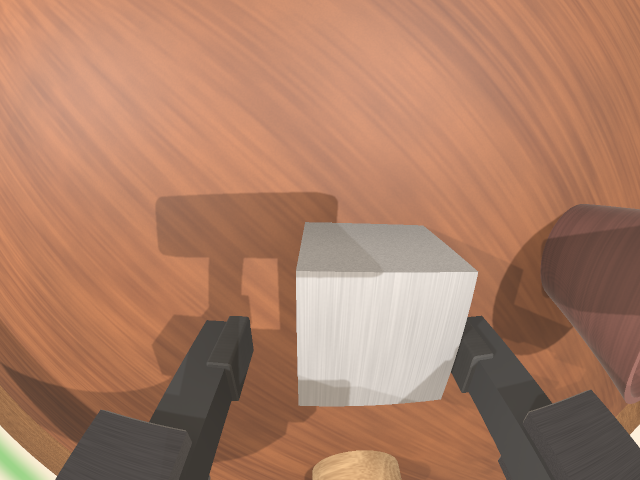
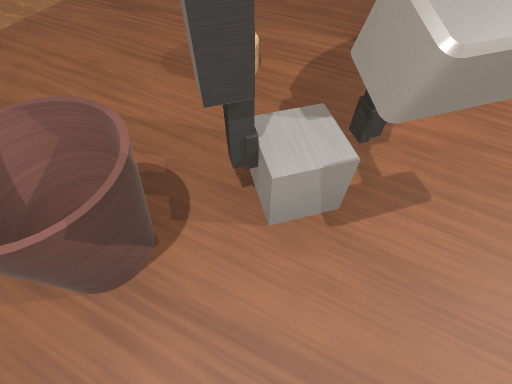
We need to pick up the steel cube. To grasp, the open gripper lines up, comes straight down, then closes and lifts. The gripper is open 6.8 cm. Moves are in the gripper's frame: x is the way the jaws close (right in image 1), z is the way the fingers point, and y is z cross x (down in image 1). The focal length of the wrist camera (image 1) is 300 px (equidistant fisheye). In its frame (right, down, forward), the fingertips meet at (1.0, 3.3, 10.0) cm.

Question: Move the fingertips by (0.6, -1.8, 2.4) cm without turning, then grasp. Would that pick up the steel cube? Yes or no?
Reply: Yes

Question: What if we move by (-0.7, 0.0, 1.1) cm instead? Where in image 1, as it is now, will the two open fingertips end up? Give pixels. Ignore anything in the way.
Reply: (240, 316) and (414, 315)

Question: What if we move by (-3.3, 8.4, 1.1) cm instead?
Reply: (217, 436) and (339, 443)
